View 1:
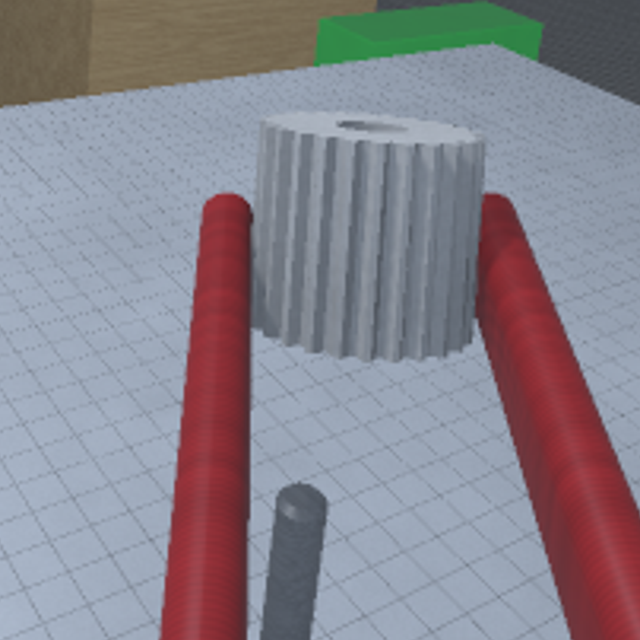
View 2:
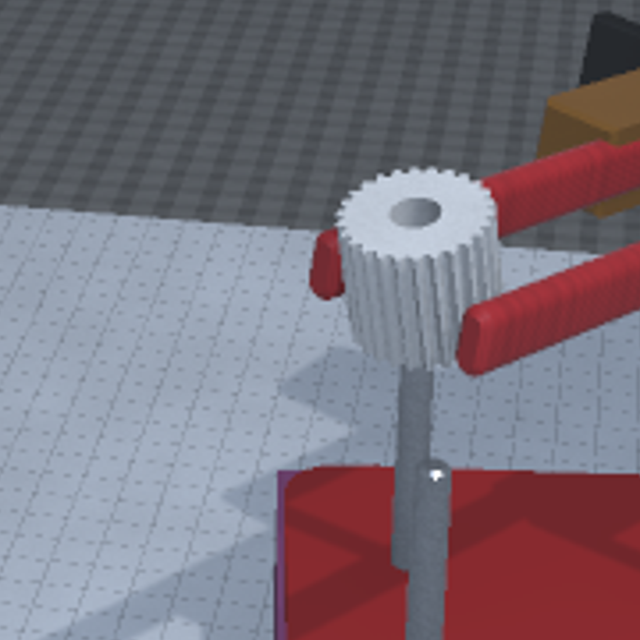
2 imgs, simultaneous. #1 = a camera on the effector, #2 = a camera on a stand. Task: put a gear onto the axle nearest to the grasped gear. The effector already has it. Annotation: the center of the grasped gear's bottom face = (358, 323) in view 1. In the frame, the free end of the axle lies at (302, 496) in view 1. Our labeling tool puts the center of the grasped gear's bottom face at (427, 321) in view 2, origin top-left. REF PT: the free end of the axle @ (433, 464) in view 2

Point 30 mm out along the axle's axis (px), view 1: (332, 258)
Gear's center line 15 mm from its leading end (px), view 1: (368, 183)
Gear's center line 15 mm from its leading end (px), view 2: (419, 244)
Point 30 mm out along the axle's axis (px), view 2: (442, 292)
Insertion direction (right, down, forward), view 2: [0.00, 0.94, 0.34]
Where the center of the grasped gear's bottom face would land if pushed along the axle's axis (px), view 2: (421, 453)
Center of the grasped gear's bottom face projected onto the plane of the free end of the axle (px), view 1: (333, 507)
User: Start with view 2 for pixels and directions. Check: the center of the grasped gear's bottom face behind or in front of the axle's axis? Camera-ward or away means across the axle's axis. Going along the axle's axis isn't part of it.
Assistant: Behind
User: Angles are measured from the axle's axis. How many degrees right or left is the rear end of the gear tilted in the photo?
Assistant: 7° left.
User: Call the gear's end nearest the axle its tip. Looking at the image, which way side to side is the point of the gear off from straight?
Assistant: Right
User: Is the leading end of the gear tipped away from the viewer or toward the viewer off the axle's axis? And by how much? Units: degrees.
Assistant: 12° away
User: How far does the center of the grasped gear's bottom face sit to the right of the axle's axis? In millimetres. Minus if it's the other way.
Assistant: -2
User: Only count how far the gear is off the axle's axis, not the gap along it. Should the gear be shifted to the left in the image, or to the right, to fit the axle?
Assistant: It should be shifted to the right.
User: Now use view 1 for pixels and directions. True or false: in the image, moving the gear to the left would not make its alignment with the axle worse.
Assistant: True
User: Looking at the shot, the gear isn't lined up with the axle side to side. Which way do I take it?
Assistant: Left
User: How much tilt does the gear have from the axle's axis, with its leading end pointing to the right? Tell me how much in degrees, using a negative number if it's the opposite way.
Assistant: 4
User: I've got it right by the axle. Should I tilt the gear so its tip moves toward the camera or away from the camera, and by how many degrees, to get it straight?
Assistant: Tip away from the camera, 14°
